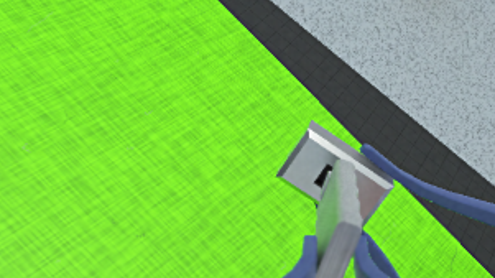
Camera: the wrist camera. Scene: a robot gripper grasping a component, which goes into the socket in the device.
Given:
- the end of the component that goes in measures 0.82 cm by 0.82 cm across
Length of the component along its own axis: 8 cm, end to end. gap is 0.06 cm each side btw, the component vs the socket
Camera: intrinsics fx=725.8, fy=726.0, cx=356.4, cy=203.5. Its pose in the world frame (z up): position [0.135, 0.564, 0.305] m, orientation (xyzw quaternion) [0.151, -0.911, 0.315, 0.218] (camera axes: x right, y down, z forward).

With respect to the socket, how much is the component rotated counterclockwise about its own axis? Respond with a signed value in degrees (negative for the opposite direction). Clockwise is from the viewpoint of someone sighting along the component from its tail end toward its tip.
13

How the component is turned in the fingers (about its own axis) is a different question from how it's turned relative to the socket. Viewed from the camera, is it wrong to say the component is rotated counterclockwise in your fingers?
Yes

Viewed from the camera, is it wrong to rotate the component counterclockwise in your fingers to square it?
No

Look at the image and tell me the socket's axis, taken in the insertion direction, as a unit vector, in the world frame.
[-0.17, -0.86, -0.48]

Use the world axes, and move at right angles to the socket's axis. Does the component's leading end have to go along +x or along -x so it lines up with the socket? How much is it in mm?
0.8 mm +x

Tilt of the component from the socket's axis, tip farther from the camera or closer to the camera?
farther

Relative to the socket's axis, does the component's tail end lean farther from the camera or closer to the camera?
closer

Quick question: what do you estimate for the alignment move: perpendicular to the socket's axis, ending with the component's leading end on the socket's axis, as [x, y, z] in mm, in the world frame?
[0.8, 1.7, -3.4]

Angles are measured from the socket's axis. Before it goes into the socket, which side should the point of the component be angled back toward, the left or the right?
It should be angled back toward the right.

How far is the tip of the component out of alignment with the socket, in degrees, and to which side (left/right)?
2 degrees, left

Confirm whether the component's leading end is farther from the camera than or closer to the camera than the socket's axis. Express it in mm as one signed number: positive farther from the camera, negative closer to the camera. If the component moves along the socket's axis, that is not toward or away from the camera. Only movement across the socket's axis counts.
-3.3

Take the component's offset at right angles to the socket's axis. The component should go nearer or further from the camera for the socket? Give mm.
Further, 3.3 mm.

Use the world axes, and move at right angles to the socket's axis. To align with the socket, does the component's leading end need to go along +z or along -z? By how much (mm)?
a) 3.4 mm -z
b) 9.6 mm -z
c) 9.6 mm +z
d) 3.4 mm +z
a

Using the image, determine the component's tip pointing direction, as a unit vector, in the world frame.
[-0.16, -0.81, -0.57]
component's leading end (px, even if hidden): (335, 185)
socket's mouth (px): (330, 180)
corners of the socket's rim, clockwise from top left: (327, 163), (348, 177), (333, 196), (313, 182)
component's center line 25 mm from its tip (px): (335, 203)
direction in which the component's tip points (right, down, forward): [-0.03, -0.26, 0.97]
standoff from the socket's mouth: 14.4 mm
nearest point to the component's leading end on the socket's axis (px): (328, 192)
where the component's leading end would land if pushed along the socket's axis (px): (337, 172)
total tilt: 6°
